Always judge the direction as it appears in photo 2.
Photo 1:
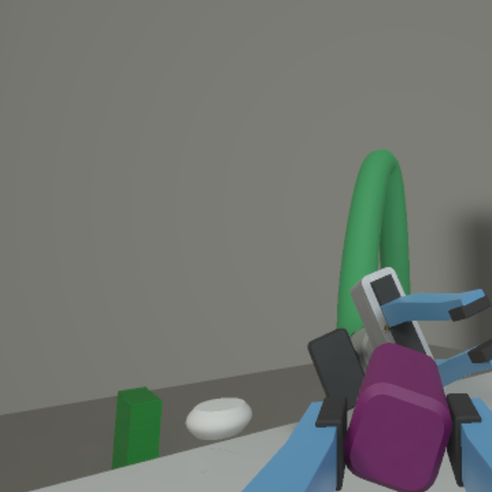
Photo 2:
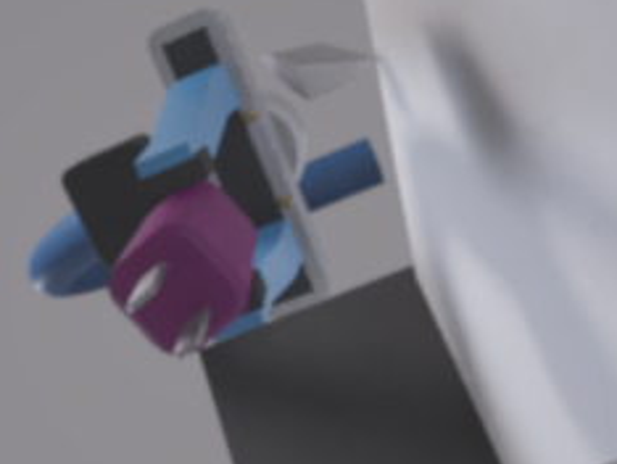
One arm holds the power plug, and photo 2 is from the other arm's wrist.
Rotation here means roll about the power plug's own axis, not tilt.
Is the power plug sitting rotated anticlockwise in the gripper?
Yes
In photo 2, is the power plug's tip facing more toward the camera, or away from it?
Toward
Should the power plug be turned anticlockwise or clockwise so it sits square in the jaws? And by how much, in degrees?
Clockwise, 19 degrees
